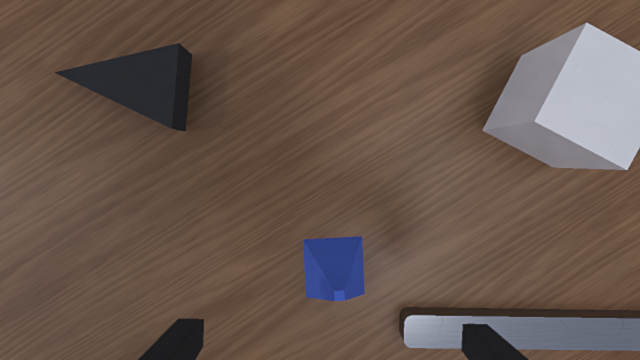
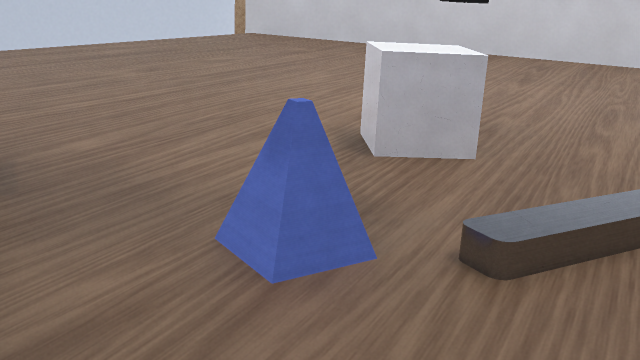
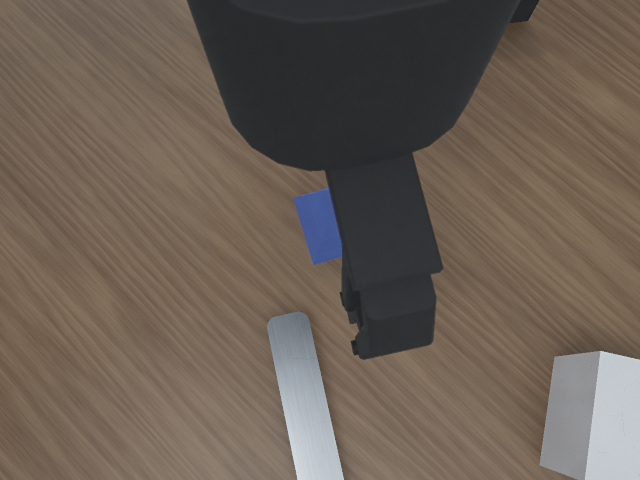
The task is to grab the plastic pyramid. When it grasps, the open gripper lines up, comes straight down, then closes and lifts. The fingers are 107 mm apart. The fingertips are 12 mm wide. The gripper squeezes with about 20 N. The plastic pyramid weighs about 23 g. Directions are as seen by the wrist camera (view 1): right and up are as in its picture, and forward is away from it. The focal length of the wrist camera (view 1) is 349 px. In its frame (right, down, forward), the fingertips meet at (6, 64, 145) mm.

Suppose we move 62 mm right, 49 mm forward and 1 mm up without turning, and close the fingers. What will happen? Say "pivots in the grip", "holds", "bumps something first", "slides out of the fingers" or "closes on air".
bumps something first

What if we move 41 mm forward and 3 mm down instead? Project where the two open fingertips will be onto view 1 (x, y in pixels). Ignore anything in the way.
(229, 304) and (430, 308)

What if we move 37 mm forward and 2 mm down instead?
(227, 304) and (432, 308)

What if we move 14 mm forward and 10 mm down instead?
(214, 339) and (449, 343)

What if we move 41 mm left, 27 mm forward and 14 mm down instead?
(139, 336) and (357, 340)
